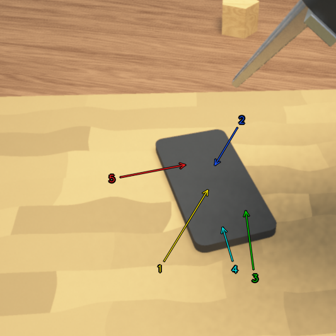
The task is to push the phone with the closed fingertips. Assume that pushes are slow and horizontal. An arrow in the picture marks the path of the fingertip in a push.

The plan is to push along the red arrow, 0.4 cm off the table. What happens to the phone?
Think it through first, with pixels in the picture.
The push goes from (120, 177) to (185, 164).
In the picture, it goes mostly right.
The center of mass is at (211, 183).
The push's line passes above the center of mass.
Pushing right, above the center of mass, turns it clockwise.
Answer: It slides, and turns clockwise by about 15° (seen from above).
